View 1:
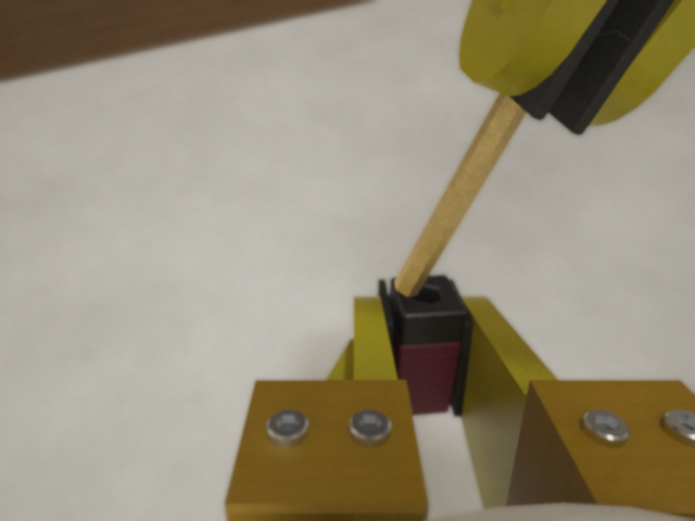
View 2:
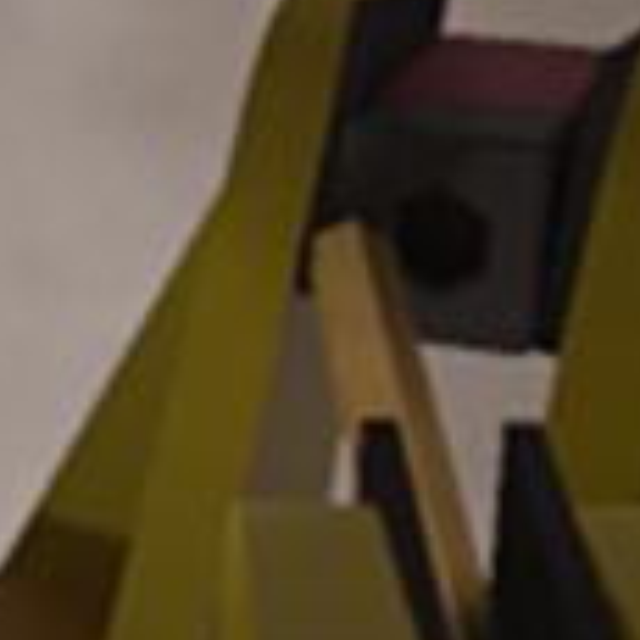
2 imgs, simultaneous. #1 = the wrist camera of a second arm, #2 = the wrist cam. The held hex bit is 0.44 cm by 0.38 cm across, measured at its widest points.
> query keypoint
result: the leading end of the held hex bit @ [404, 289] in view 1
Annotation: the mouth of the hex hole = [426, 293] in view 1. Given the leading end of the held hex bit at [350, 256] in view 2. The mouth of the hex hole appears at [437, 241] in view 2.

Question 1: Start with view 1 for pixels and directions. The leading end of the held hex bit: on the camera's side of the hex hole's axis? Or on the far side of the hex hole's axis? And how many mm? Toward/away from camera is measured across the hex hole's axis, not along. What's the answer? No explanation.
2.0 mm to the camera's side
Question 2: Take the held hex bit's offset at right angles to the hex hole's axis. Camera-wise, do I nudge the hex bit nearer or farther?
farther
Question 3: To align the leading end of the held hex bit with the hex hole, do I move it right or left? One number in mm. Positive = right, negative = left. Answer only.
3.7
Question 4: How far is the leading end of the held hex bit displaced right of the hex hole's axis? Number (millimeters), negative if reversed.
-3.7
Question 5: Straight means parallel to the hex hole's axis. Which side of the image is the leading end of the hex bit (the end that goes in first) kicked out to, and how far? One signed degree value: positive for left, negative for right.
20°
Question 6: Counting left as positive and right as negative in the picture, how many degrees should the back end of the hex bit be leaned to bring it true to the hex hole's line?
20°
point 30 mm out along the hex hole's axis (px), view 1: [448, 116]
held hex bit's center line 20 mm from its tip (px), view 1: [463, 188]
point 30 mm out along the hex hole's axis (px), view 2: [282, 442]
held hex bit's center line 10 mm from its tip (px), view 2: [370, 339]
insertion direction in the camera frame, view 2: [0.35, -0.28, 0.89]
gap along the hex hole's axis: 1.6 mm
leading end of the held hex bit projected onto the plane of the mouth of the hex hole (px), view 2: [357, 247]
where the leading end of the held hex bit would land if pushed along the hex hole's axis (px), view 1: [404, 297]
